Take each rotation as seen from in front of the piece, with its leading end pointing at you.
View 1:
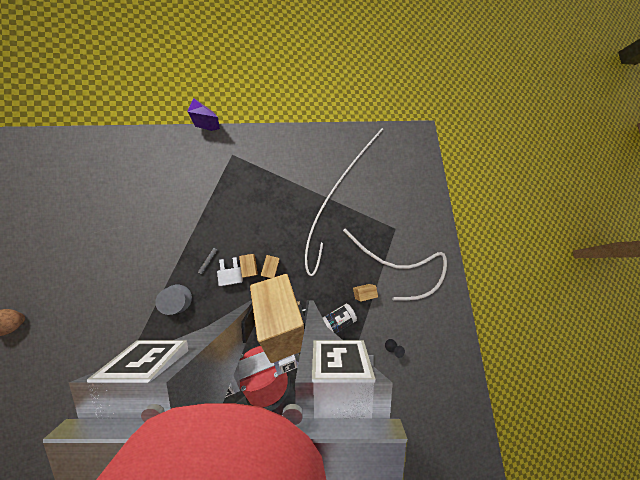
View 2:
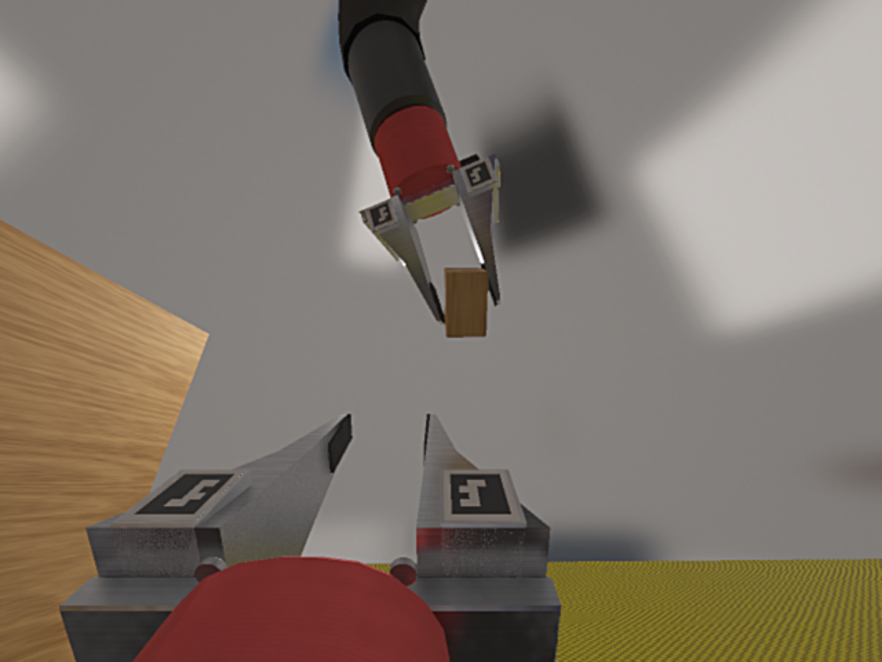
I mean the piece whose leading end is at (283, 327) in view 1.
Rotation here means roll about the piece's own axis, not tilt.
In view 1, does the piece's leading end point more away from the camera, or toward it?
Away
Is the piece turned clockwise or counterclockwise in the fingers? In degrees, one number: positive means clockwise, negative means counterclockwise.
20
